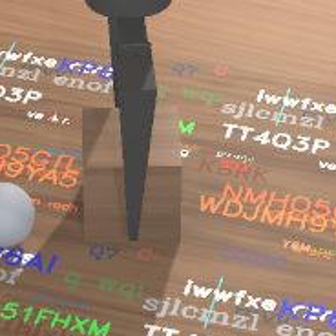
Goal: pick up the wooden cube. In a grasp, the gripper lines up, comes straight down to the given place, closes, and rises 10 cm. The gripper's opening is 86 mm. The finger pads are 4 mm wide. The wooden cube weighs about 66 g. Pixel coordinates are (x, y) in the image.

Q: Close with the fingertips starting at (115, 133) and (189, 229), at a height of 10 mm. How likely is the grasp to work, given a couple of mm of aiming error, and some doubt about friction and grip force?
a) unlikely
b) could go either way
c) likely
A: b
